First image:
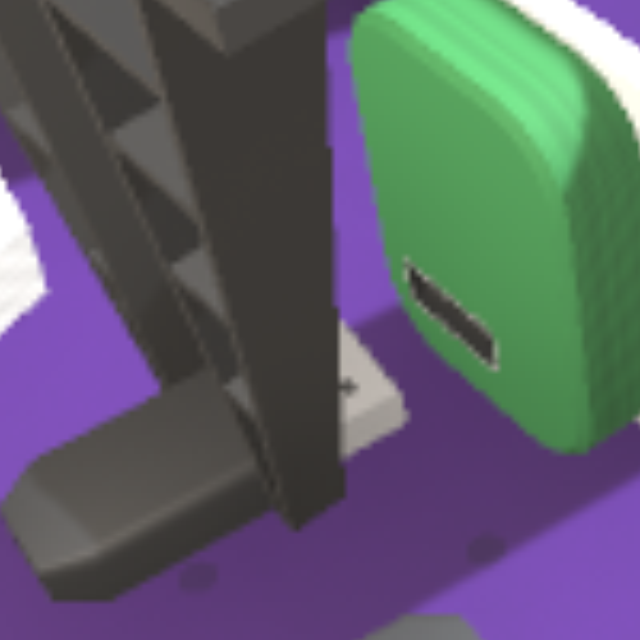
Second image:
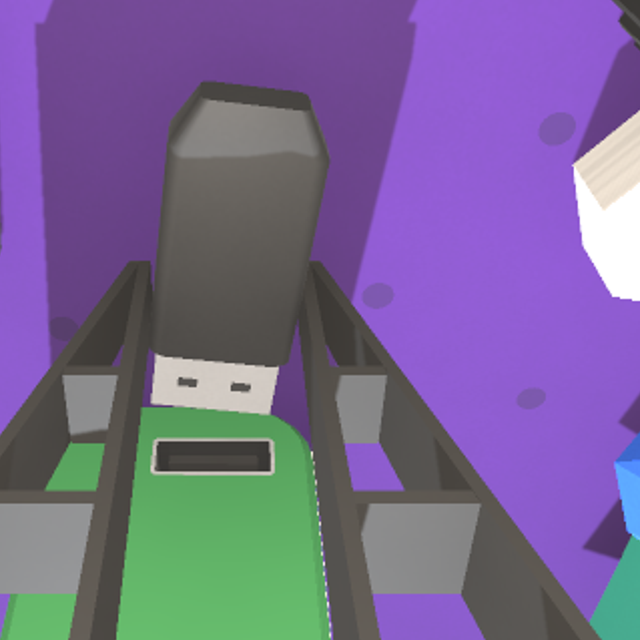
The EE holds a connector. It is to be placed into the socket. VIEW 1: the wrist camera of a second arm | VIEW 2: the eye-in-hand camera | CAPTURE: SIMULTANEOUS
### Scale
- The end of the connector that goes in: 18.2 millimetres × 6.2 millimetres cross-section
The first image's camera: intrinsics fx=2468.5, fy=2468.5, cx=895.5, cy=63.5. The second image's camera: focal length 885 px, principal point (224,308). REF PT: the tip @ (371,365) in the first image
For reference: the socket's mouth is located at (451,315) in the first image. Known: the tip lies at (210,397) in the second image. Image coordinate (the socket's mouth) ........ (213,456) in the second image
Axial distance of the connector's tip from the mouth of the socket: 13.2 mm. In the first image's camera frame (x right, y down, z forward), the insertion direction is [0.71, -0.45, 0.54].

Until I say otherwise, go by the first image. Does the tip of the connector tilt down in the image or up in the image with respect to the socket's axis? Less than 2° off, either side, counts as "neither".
down

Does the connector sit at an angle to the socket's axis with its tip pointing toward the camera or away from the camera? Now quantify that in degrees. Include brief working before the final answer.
If it were straight, the connector would be seen about 71° from end-on
It's seen about 79° from end-on
Its back end leans 79 - 71 = 8° away from the camera, so its tip points toward the camera
Answer: 8° toward

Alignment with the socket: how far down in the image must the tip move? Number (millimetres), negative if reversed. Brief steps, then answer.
Tip at (371,365), socket at (451,315)
Gap along the axis ≈ 13.2 mm
Pushed straight in, it lands at (452,315)
Its miss has a component of 0.8 px down in the image
Scale that way ≈ 7.34 px/mm
Offset = 0.8 / 7.34 = 0.1 mm
Answer: -0.1

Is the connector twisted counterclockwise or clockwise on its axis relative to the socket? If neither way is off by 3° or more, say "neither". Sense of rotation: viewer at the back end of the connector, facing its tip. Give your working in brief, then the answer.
Across its tip, its midline runs from (339,326) to (404,406)
Matched to the socket, that would run from (339,326) to (404,406)
So it's rolled about 0°
Answer: neither
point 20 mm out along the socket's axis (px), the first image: (328,391)
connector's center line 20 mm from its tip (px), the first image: (235,440)
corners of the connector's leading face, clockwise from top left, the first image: (335,310), (400,391), (408,421), (344,341)
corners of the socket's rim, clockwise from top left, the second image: (157,441), (269,441), (271,472), (154,471)
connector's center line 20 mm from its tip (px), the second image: (226,289)
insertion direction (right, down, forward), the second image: [0.00, 0.80, 0.60]
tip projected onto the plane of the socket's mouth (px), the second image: (211,456)
